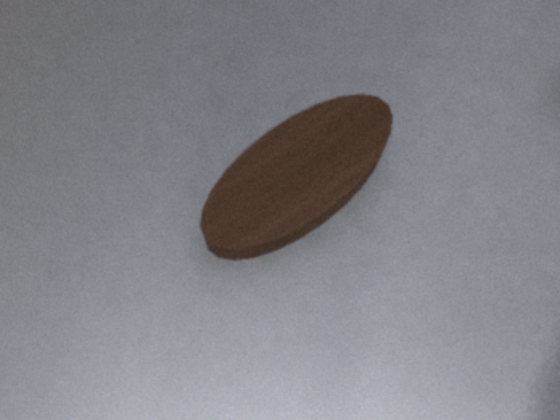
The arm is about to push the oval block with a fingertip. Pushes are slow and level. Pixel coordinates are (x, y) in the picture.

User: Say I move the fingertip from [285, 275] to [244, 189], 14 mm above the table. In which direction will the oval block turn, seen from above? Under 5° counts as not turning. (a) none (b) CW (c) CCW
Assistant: b
